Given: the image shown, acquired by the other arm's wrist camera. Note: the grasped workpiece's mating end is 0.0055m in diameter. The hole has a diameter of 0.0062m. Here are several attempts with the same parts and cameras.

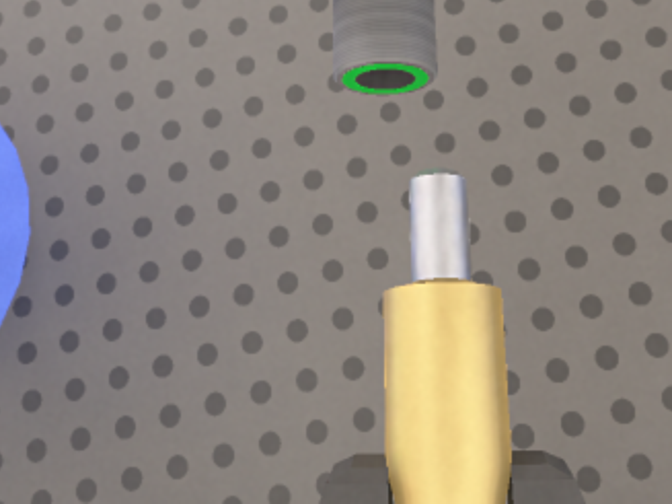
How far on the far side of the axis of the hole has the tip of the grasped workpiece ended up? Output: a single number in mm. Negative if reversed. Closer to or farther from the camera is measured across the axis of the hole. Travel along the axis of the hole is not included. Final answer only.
-2
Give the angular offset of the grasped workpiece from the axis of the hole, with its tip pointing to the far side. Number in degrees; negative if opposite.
0
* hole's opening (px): (385, 79)
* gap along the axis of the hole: 10 mm

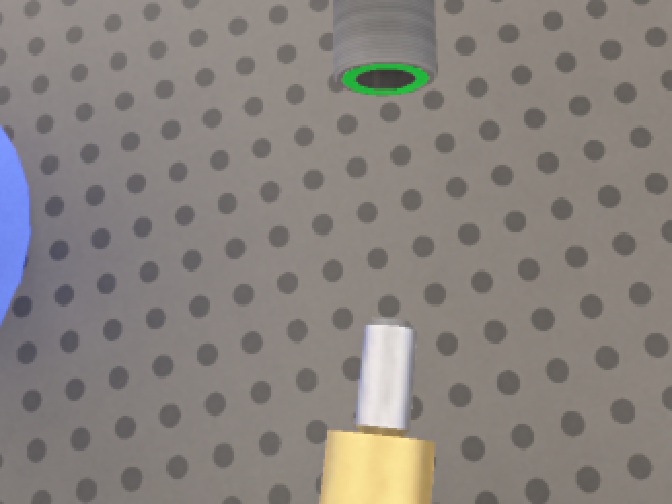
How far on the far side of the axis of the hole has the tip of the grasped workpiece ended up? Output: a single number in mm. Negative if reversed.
12
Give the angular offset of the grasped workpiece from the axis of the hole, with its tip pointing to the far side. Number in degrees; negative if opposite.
0
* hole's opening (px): (385, 79)
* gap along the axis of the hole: 22 mm

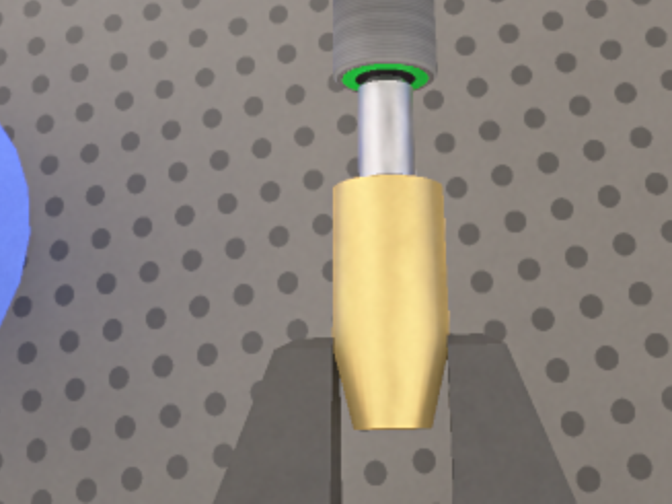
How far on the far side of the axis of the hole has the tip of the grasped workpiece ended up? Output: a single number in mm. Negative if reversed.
0
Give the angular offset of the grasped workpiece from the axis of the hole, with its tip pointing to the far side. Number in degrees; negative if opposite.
0
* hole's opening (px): (385, 79)
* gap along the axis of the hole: 0 mm

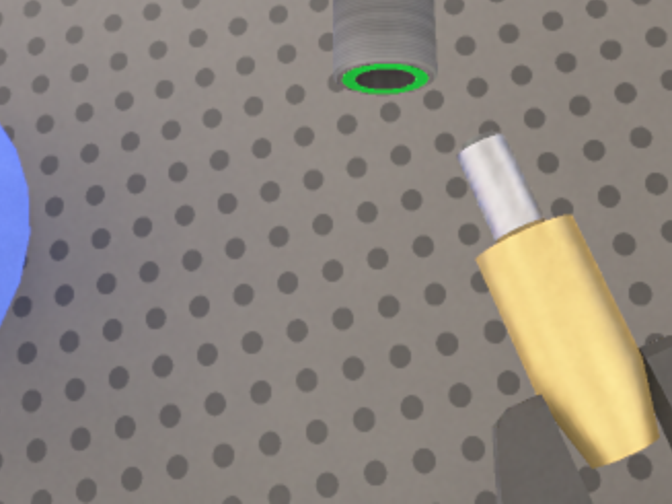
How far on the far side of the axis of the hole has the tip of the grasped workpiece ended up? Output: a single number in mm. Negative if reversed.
6
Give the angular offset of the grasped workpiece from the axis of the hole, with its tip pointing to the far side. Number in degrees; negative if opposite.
-2
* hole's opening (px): (385, 79)
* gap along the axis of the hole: 5 mm

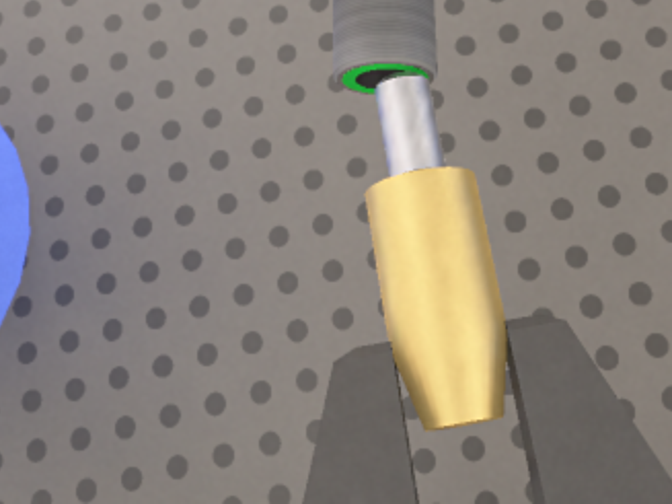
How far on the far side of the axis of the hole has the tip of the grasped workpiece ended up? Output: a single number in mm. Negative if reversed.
-1
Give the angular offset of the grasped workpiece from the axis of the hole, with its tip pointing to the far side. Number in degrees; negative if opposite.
1
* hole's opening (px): (385, 79)
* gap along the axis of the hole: 0 mm

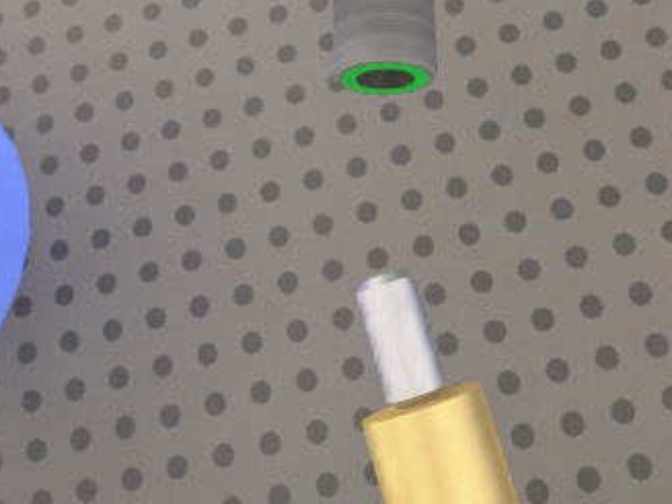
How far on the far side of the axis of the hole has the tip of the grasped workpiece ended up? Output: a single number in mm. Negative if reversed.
-5
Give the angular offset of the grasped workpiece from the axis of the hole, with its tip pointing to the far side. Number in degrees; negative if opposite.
-9
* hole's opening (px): (385, 79)
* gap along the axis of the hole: 20 mm

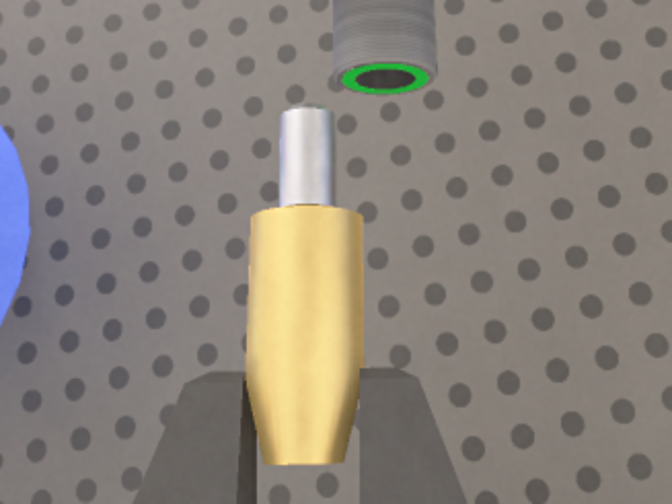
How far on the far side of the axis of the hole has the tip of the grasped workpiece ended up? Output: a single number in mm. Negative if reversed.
0
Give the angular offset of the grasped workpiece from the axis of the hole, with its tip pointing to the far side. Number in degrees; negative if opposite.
0
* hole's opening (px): (385, 79)
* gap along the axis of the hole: 3 mm

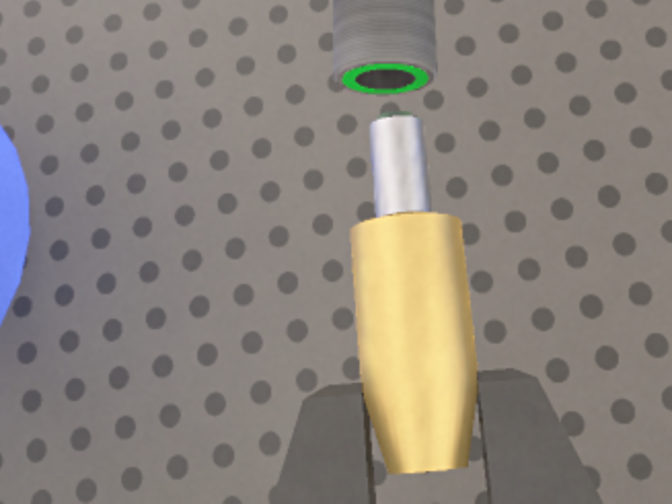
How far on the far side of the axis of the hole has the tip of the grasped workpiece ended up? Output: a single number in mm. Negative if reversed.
1
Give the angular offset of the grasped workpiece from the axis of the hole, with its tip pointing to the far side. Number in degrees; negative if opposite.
0
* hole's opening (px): (385, 79)
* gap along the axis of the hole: 4 mm
